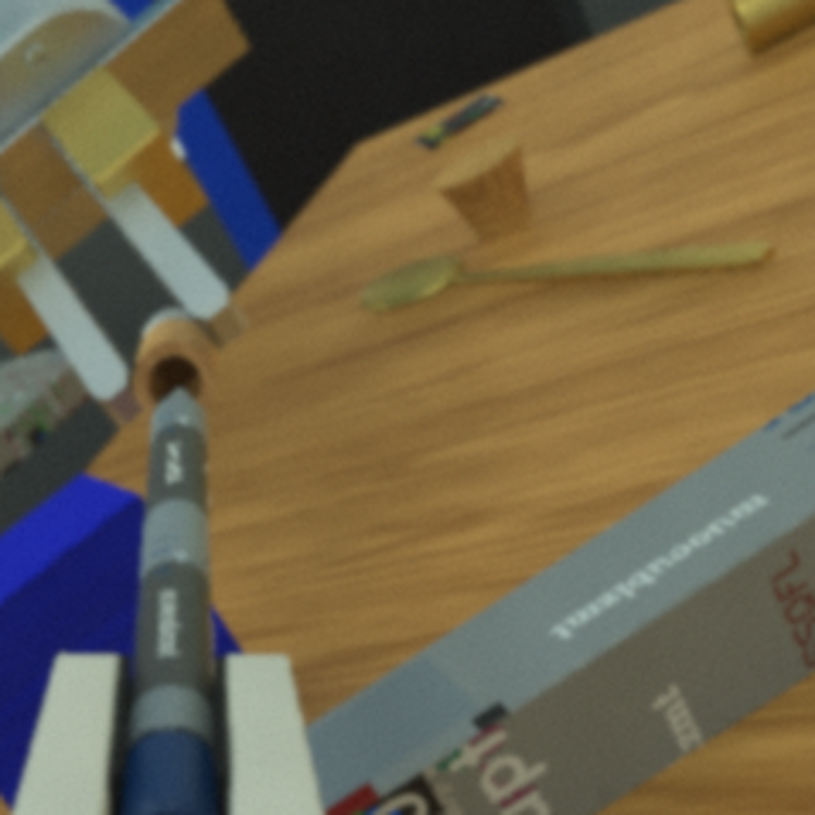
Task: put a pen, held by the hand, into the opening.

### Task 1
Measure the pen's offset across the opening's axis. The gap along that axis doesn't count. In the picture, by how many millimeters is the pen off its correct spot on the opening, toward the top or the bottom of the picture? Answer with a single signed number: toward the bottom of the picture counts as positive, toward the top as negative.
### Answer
-4.5 mm

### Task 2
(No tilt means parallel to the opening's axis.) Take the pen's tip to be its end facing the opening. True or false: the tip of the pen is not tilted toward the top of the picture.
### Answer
False

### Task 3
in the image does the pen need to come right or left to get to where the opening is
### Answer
left

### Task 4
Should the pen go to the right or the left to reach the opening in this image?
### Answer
The left

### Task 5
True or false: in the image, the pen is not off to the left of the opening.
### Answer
True
